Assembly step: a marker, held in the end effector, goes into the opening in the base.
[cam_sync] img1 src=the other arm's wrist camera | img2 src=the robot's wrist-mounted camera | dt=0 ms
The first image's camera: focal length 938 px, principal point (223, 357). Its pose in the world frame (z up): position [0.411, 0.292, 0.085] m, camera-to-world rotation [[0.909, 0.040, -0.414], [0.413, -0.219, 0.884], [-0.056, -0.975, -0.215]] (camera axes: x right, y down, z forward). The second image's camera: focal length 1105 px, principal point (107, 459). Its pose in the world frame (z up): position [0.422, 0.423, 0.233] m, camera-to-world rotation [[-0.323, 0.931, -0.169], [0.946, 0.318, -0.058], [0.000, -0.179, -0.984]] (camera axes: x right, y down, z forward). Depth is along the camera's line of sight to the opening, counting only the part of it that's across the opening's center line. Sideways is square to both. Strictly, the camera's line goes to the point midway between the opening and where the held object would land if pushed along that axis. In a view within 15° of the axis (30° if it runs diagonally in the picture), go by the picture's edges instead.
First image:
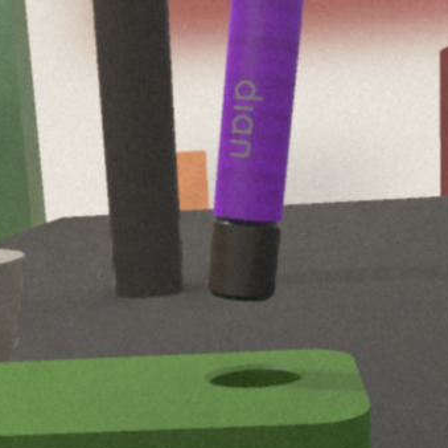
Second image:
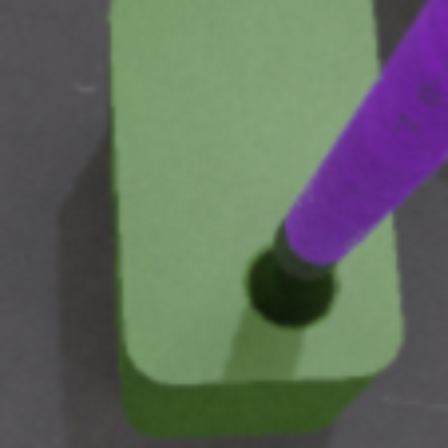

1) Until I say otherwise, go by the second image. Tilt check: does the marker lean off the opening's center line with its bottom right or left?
left

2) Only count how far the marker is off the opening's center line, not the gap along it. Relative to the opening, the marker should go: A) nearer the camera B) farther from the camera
A

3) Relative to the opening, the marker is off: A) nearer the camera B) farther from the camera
B

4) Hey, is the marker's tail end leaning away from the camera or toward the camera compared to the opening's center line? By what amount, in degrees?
toward, 7 degrees

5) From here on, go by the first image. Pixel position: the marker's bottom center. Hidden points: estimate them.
(240, 296)

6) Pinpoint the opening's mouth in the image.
(255, 375)

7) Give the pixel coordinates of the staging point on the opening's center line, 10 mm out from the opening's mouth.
(252, 316)

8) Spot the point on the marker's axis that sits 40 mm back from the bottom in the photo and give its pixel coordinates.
(263, 44)

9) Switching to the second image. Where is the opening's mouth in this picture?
(291, 284)

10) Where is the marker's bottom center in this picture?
(306, 246)

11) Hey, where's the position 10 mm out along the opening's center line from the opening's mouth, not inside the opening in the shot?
(301, 264)

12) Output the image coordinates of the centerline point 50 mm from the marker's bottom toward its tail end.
(387, 148)

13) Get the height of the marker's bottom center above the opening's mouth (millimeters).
13.3 mm

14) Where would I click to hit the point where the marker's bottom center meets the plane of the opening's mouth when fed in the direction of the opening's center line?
(293, 274)

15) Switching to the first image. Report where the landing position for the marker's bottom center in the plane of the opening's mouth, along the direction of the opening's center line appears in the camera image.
(244, 374)
